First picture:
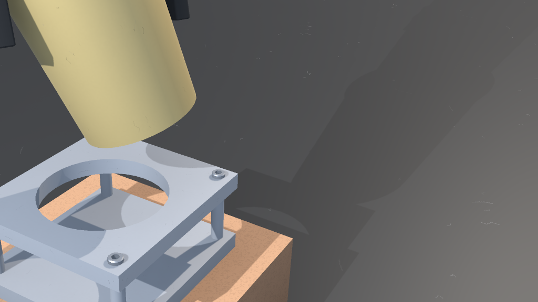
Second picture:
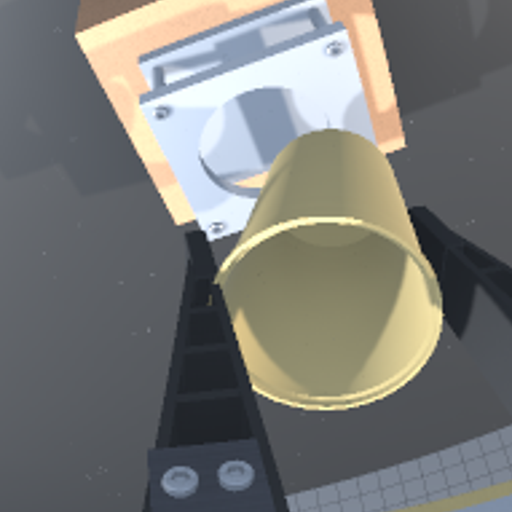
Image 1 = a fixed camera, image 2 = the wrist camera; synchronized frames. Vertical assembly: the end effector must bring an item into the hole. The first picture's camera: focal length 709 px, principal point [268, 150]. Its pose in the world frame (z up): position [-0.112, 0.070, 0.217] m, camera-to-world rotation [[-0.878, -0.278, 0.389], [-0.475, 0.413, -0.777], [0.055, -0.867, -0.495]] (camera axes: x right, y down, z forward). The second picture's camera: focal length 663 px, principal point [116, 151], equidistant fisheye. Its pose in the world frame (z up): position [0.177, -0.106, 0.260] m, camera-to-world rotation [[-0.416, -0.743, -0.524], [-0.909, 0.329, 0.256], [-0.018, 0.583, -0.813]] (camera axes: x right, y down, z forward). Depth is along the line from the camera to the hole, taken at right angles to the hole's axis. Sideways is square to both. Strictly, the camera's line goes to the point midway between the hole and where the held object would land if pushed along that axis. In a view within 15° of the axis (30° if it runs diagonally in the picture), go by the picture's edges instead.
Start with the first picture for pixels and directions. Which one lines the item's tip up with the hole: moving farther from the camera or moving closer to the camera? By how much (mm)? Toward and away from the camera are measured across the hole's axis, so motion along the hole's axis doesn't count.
closer, 8 mm
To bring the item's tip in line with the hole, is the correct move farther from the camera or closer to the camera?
closer
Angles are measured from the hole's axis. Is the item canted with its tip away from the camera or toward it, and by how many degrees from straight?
Tip toward the camera, 5°
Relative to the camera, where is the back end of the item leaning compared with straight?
Away from the camera
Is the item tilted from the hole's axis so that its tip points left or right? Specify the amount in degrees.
right, 20°
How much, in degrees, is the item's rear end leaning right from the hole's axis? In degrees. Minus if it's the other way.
-20
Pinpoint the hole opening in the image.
[103, 192]
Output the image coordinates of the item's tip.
[141, 115]
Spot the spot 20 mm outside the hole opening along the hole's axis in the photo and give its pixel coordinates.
[100, 144]
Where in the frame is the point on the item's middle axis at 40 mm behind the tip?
[94, 13]
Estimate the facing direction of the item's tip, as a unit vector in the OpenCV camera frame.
[0.31, 0.83, 0.47]
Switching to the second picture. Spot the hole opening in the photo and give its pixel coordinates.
[266, 145]
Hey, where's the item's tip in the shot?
[330, 190]
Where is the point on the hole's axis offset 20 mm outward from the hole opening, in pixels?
[276, 181]
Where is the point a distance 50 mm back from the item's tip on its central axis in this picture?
[327, 273]
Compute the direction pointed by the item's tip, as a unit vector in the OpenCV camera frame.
[0.30, -0.37, 0.88]
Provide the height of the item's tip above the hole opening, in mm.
26 mm
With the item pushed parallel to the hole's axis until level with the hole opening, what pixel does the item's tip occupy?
[313, 143]
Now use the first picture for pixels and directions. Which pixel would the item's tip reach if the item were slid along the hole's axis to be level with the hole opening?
[143, 177]
